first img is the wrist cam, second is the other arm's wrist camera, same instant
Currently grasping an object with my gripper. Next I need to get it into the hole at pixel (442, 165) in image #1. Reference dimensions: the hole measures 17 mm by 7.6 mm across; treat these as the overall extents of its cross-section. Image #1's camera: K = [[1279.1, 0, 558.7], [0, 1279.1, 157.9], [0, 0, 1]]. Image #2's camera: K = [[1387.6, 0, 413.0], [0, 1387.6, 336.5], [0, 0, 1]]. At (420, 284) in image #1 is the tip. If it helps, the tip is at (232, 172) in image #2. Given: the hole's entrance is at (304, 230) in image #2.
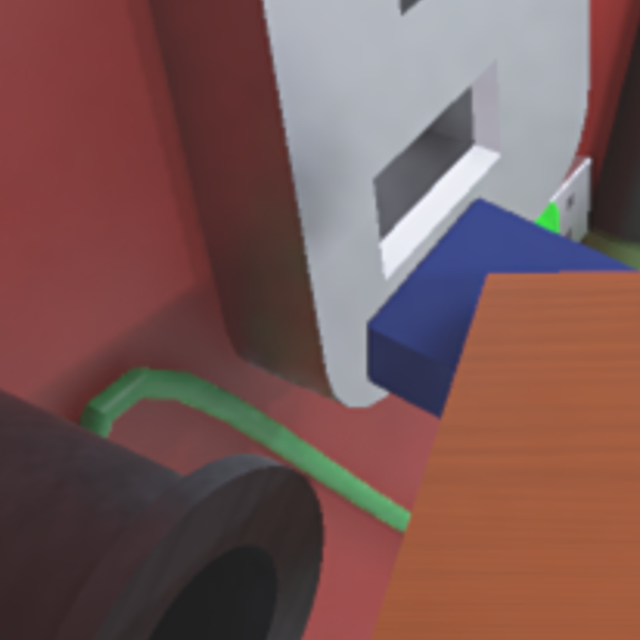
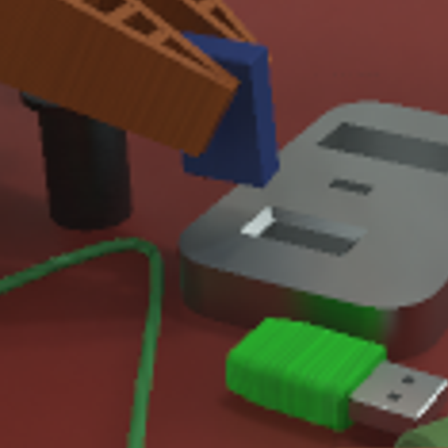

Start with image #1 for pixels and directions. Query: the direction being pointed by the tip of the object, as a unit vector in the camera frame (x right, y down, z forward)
[-0.88, -0.39, 0.28]
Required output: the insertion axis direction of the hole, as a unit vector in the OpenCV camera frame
[-0.89, -0.27, 0.37]
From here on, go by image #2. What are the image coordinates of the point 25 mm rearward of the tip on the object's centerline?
(216, 51)
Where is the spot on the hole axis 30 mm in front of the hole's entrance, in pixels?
(303, 75)
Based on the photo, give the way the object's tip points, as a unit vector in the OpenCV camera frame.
[0.02, 0.76, 0.65]
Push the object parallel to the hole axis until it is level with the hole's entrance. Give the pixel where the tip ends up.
(233, 209)
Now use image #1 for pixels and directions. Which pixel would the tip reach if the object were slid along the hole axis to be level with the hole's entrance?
(342, 255)
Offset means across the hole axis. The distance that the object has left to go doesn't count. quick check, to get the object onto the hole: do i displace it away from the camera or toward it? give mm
away from the camera, 11.9 mm
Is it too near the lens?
Yes
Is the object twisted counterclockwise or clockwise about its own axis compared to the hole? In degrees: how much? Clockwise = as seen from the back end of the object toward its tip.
counterclockwise, 3°
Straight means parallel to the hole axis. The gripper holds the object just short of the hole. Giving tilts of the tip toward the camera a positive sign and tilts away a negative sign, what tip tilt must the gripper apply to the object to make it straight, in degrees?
-6°
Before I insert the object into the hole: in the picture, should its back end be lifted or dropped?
Lifted
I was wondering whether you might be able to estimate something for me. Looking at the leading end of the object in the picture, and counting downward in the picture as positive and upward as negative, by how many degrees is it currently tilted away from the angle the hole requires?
-6°
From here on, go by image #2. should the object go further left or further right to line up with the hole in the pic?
further right
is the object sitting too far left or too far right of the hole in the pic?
too far left
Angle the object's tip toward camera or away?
toward
